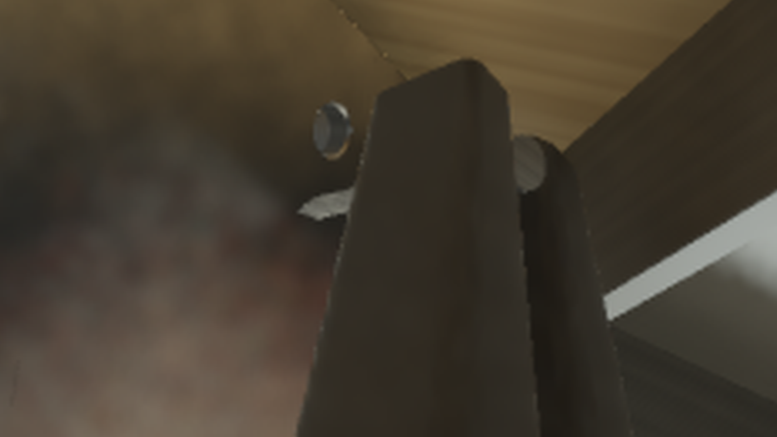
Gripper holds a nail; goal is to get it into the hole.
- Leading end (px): (300, 211)
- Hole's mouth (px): (332, 130)
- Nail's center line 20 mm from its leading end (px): (434, 182)
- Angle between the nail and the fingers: 70°
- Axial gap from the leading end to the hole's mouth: 1 mm
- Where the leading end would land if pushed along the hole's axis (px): (292, 210)
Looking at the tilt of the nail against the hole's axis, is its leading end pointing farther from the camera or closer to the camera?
Farther
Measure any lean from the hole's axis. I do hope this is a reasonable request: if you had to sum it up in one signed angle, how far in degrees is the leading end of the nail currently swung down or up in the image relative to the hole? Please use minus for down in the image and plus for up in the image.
-8°
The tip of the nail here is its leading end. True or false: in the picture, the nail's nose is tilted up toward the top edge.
False
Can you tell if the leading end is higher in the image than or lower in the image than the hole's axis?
Lower
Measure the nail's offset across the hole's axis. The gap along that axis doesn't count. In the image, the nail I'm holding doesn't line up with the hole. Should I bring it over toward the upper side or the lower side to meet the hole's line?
upper
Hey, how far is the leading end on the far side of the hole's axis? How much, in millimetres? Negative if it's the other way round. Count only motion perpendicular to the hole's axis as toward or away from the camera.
-5
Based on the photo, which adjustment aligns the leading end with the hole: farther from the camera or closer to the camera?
Farther
